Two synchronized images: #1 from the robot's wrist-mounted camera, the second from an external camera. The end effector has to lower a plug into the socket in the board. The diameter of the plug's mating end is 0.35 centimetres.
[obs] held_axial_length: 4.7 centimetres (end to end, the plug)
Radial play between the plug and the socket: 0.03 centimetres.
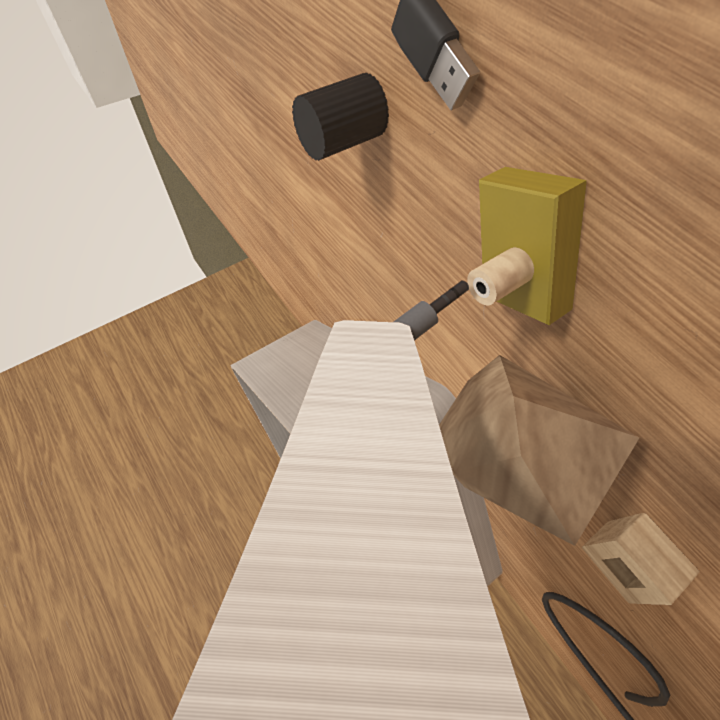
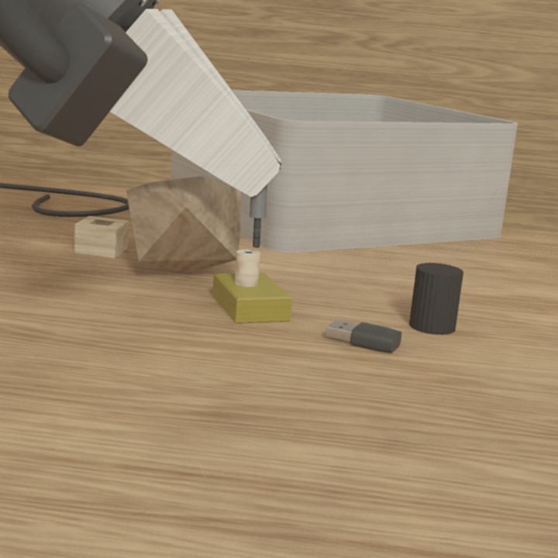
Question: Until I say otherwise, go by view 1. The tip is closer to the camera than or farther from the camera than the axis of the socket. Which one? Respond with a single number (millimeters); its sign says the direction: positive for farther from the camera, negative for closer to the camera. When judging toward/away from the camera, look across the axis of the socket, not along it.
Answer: 2
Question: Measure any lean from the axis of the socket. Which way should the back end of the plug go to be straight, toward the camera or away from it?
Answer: Toward the camera, by 7°.
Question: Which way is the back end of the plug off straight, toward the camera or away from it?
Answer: Away from the camera, by 7°.
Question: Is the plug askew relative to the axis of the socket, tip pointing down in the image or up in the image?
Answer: Up
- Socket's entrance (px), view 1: (481, 287)
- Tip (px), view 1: (466, 284)
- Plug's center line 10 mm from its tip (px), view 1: (439, 304)
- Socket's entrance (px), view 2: (248, 252)
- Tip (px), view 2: (256, 247)
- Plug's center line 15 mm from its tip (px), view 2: (257, 215)
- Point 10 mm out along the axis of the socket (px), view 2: (250, 231)
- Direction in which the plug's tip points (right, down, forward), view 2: [-0.05, 0.99, 0.13]
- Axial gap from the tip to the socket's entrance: 3 mm
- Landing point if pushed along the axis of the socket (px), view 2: (255, 253)
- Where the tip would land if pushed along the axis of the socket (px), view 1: (472, 280)
